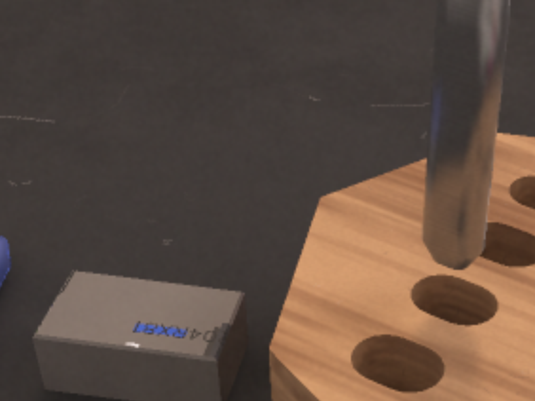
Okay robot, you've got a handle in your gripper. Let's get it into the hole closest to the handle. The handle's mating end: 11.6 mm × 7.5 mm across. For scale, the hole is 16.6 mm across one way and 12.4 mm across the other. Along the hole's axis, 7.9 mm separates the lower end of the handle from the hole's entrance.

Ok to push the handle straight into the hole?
Yes. It's lined up and straight, so push it straight in.
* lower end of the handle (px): [451, 260]
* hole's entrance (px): [454, 299]
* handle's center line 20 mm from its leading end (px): [459, 163]
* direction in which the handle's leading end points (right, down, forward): [-0.08, 0.72, 0.68]
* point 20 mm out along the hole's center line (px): [462, 208]
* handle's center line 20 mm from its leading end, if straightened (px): [459, 163]
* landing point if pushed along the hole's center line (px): [448, 294]
